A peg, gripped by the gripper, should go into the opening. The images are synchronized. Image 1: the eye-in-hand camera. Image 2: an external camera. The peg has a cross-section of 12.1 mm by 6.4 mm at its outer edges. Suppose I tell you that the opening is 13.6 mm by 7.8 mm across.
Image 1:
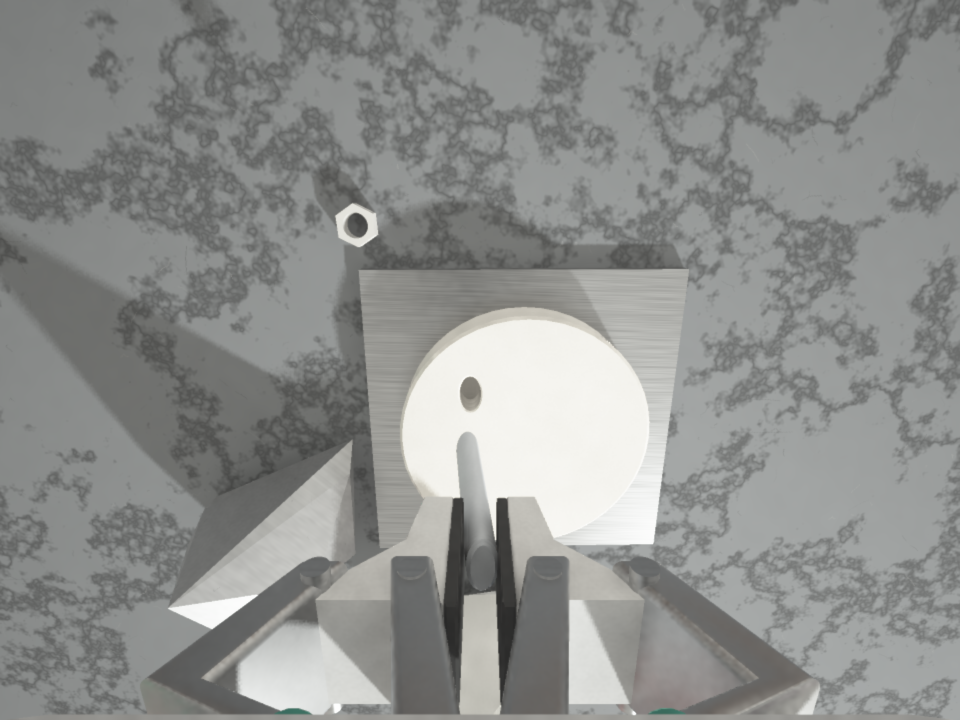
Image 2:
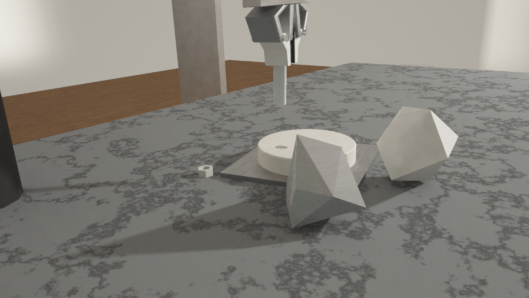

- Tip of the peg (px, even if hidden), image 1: (467, 449)
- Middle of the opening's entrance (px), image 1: (470, 394)
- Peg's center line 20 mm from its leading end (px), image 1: (472, 489)
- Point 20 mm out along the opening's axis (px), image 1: (470, 417)
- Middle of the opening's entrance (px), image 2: (280, 147)
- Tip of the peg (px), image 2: (279, 104)
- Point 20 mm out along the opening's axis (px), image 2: (279, 126)
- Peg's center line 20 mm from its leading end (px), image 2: (279, 82)
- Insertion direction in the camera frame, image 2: [0.04, 0.95, 0.32]
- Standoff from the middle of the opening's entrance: 40.3 mm
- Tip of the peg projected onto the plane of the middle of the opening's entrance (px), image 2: (280, 147)
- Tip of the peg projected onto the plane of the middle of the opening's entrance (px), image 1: (467, 395)
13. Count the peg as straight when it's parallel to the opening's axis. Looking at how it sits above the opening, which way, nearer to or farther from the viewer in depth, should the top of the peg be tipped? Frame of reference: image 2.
Toward the viewer
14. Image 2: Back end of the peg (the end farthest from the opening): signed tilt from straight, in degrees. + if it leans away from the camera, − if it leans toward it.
3°
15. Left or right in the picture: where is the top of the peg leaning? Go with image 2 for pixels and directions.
Right
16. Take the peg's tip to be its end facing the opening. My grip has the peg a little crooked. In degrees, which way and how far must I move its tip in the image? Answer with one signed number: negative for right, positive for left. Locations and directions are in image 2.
-2°
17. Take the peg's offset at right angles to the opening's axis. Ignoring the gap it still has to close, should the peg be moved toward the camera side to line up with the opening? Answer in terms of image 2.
No
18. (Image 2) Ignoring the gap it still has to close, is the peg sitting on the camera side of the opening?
Yes
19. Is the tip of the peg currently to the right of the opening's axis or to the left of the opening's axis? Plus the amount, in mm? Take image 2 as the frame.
0.2 mm right
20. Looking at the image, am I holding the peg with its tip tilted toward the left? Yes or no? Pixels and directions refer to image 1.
Yes
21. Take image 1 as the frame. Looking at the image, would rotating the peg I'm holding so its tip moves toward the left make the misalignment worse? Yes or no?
Yes
